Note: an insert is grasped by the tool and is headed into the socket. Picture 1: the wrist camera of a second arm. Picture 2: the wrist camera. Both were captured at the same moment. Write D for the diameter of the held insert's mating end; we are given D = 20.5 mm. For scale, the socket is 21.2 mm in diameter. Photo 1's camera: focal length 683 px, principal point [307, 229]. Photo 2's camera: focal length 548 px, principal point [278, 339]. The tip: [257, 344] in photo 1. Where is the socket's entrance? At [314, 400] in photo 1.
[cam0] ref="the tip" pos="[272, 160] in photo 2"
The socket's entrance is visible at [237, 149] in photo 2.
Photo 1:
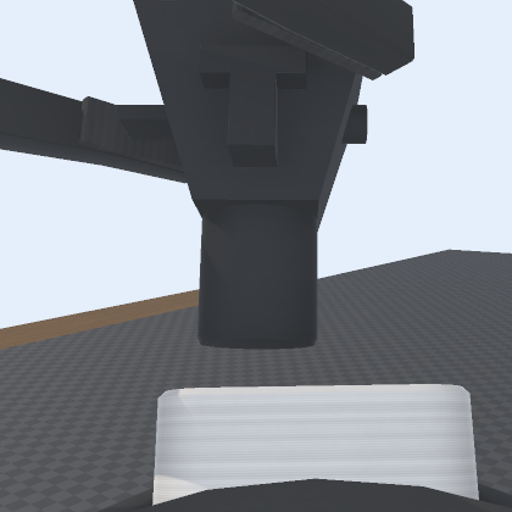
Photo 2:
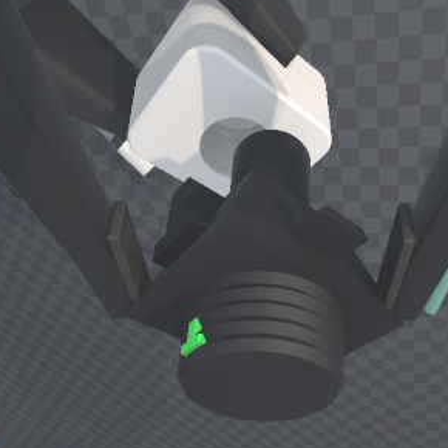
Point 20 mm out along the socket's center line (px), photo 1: [312, 278]
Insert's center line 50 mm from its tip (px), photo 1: [263, 77]
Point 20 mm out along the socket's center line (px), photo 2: [236, 201]
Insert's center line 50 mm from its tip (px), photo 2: [264, 316]
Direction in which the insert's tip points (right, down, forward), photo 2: [0.03, -0.85, 0.52]
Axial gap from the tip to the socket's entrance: 9.7 mm
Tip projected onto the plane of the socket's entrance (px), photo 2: [271, 136]
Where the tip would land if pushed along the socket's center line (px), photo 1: [257, 402]

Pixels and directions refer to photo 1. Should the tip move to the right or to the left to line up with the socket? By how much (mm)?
Right, 9.4 mm

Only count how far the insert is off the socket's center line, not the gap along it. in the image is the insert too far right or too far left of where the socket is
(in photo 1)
too far left

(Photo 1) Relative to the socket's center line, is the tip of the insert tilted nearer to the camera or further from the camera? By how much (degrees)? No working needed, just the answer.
Further, 3 degrees

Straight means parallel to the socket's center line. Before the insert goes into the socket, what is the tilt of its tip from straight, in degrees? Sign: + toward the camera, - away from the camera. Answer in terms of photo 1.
-3°

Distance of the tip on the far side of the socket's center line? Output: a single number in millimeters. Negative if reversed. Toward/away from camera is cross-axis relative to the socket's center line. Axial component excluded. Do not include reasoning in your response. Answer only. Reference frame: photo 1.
4.9

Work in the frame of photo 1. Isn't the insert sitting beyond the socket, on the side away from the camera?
Yes

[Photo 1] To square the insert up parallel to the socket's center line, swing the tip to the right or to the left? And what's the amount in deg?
Right, 1 degree

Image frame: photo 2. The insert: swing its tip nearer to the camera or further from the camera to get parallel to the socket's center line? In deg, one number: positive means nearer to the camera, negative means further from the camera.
1
